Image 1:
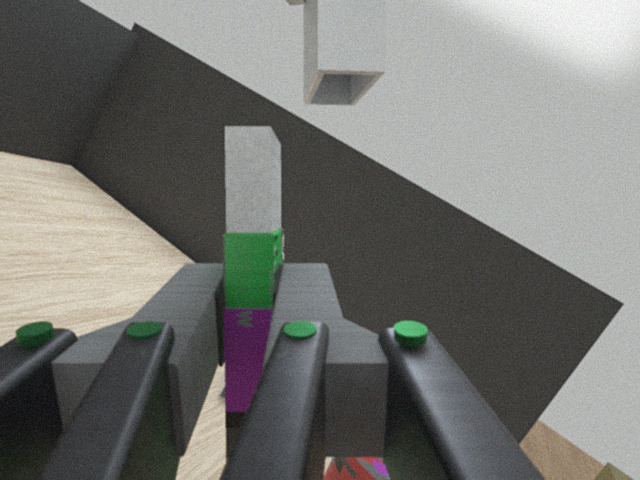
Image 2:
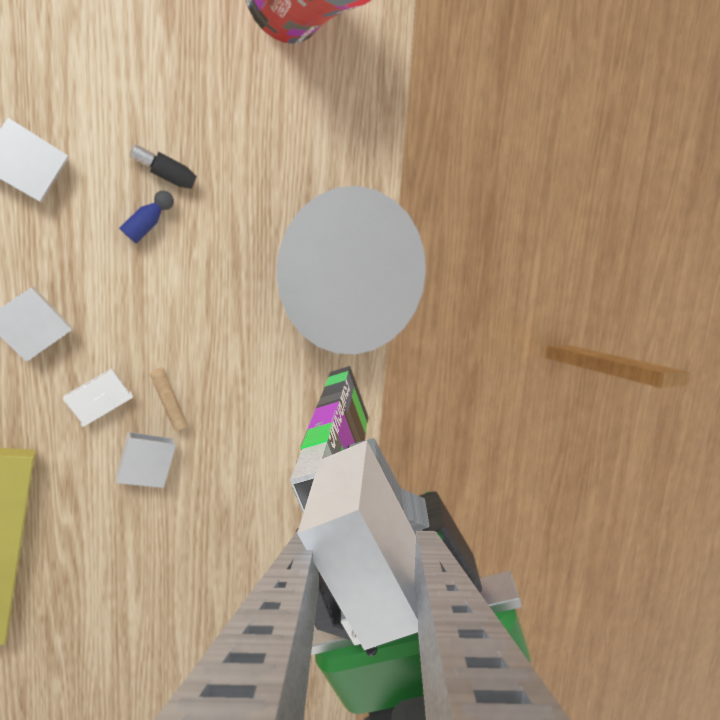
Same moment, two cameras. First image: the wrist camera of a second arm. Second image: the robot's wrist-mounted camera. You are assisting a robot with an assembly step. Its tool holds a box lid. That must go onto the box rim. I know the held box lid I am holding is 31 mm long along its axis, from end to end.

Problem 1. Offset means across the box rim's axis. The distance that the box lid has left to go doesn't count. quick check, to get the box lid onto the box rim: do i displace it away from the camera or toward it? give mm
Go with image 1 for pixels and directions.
toward the camera, 6.2 mm

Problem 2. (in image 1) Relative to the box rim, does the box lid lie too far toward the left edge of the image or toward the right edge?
It lies too far toward the right edge.

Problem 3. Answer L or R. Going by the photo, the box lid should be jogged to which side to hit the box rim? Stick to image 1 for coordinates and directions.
L
